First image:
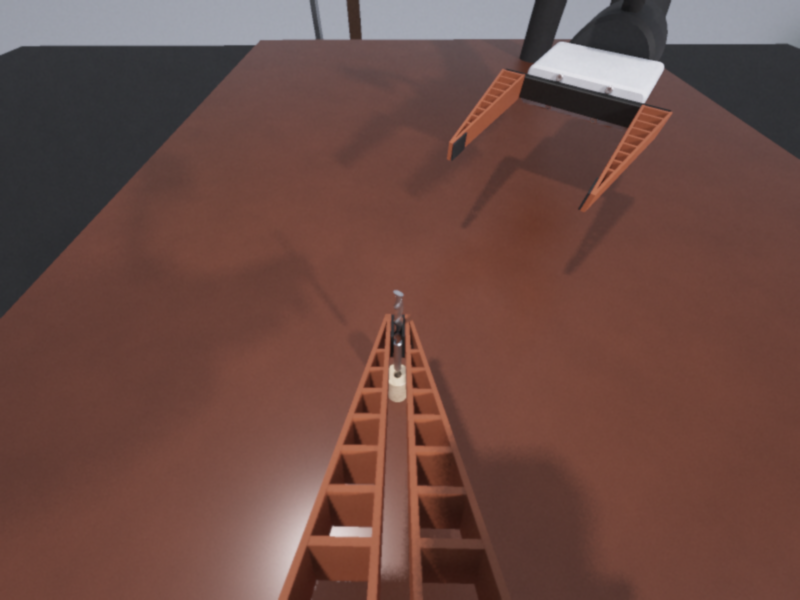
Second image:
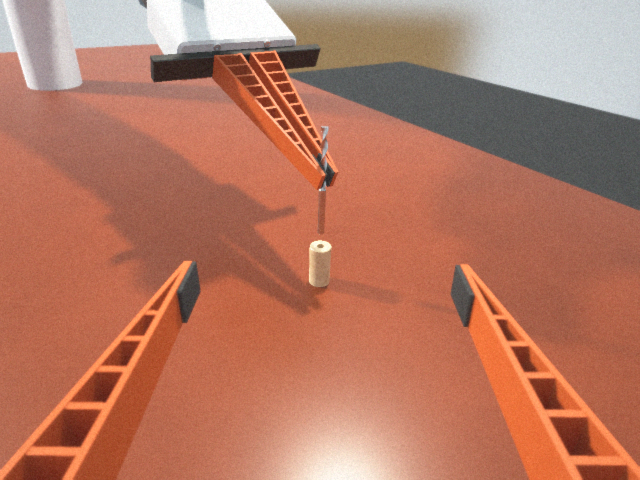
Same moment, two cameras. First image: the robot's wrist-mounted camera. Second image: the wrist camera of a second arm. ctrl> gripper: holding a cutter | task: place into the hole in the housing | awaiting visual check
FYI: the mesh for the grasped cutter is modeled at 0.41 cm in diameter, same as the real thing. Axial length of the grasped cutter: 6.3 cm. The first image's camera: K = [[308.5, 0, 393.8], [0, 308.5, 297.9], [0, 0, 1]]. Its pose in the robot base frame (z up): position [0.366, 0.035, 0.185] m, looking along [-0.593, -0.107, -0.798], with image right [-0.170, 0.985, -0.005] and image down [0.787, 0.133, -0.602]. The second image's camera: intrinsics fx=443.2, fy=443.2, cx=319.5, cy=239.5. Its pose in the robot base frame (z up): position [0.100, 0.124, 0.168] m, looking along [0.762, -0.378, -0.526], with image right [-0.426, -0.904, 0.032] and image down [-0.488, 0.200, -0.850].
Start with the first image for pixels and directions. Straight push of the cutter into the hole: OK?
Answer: Yes. It's lined up and straight, so guide it straight in.
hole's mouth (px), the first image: x=397, y=374
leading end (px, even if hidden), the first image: x=397, y=367
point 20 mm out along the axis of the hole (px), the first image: x=397, y=357
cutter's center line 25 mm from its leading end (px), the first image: x=397, y=344
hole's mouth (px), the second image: x=320, y=246
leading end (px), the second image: x=320, y=233
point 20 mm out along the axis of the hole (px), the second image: x=321, y=216
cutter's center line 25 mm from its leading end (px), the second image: x=322, y=194
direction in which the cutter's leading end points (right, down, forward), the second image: [-0.03, 0.85, 0.53]
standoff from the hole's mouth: 9 mm
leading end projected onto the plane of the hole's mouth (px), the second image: x=320, y=245
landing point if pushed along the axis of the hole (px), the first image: x=397, y=374
